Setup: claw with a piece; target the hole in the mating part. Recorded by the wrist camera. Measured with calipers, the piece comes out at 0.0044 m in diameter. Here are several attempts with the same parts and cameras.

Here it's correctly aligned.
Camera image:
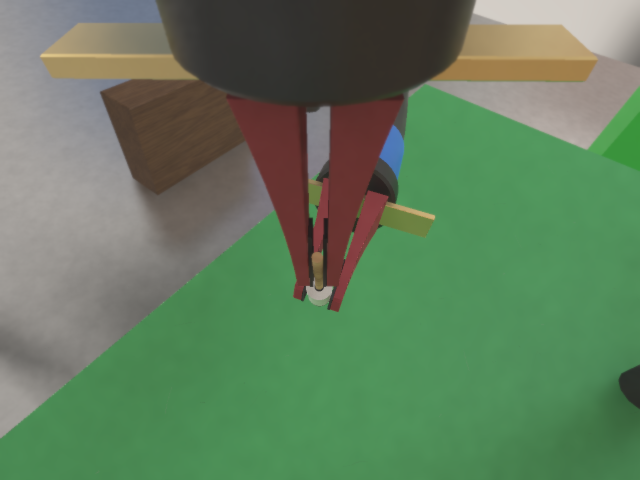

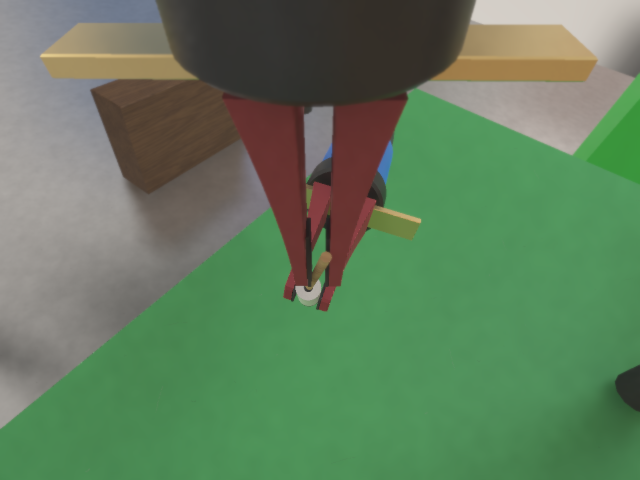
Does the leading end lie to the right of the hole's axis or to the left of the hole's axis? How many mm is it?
right, 0.8 mm
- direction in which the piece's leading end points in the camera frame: [-0.12, 0.28, 0.95]

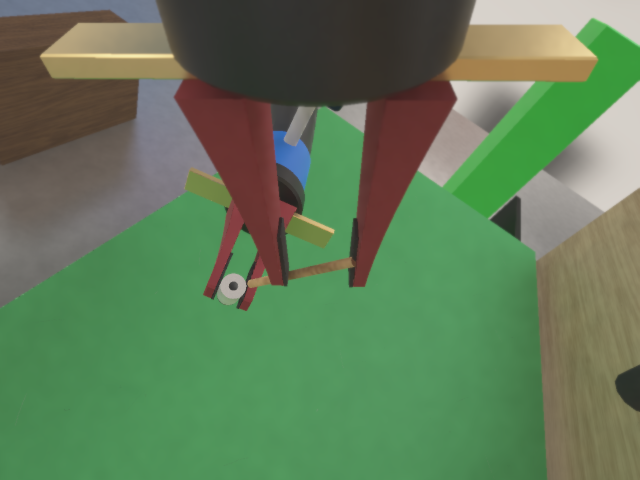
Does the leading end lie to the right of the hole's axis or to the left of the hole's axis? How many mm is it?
right, 6.3 mm
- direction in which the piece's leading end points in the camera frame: [-0.76, 0.21, 0.61]
